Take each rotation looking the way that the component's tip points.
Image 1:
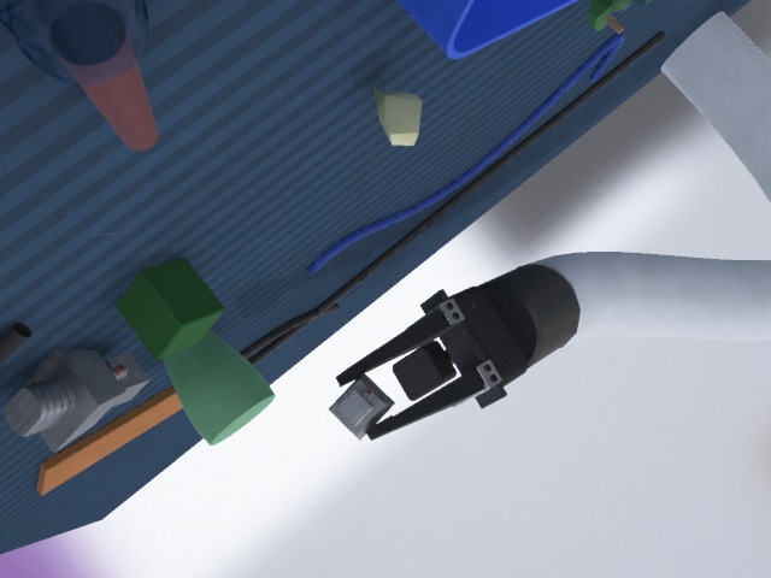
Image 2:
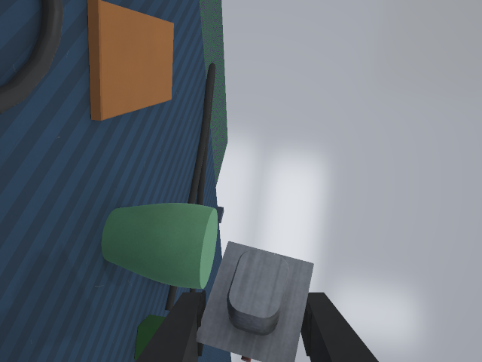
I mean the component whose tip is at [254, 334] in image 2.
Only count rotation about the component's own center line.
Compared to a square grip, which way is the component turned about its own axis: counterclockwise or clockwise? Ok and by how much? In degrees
16° clockwise
